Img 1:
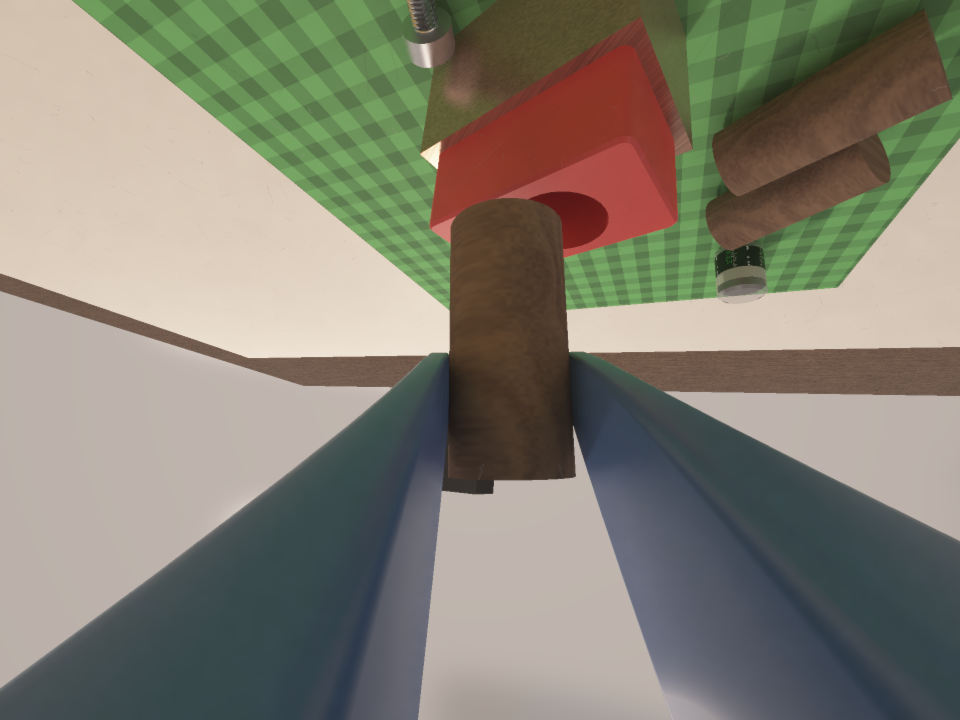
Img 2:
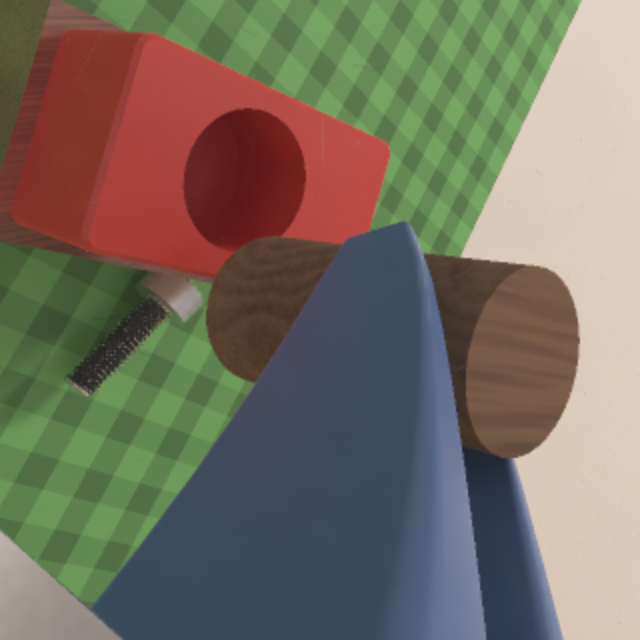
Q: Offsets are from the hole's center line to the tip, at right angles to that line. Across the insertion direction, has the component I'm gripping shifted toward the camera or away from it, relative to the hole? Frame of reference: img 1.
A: It has shifted toward the camera.

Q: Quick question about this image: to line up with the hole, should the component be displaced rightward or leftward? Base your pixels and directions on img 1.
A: It should be displaced rightward.

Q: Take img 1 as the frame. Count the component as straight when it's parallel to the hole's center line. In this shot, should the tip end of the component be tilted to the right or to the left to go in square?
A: It should be tilted to the right.

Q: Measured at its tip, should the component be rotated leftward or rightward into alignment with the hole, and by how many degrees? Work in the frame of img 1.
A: Rightward, 5°

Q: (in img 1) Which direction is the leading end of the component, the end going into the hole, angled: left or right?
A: left

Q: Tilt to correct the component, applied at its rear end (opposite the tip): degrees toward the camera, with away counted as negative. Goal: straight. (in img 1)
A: 3°

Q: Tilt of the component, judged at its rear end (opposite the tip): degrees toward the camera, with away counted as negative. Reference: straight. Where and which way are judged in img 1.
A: -3°
